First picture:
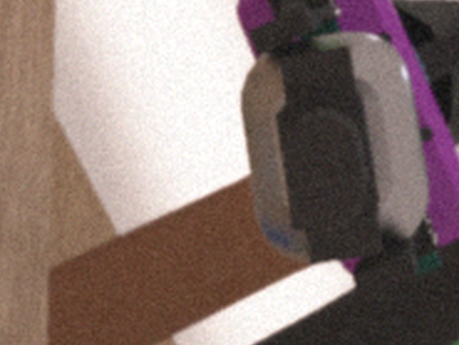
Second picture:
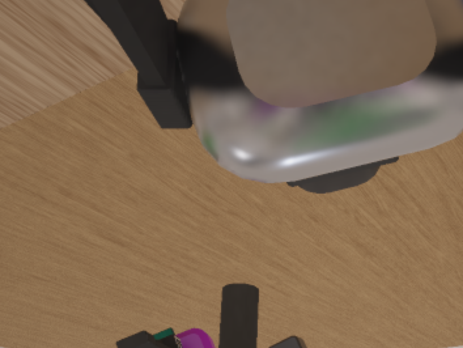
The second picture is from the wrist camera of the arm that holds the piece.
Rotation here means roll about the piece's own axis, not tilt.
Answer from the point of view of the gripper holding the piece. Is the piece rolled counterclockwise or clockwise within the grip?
Counterclockwise
